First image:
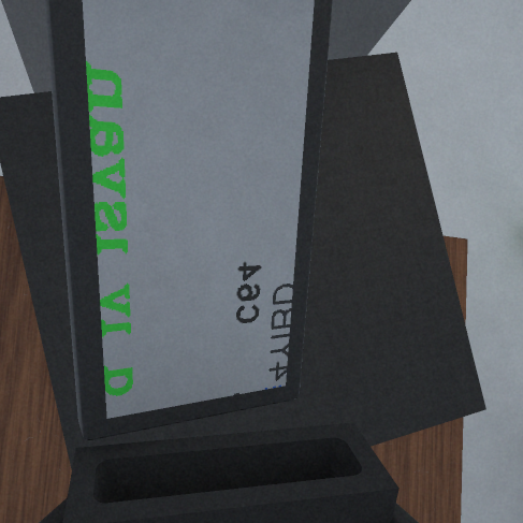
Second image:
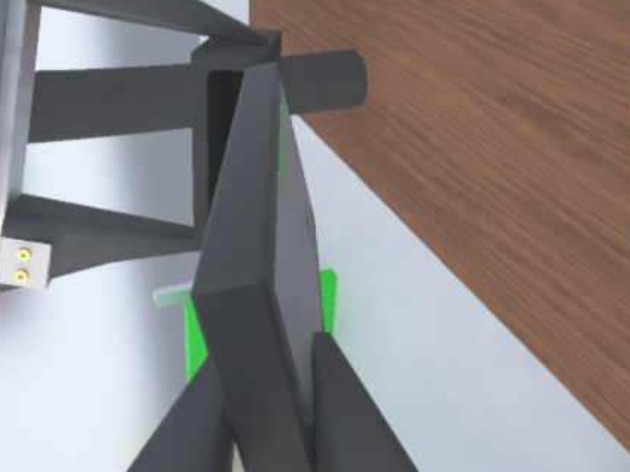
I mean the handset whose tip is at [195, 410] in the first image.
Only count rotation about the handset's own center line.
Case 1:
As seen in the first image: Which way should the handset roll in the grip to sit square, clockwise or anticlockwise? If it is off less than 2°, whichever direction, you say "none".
Clockwise

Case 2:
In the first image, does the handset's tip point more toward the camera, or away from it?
Away
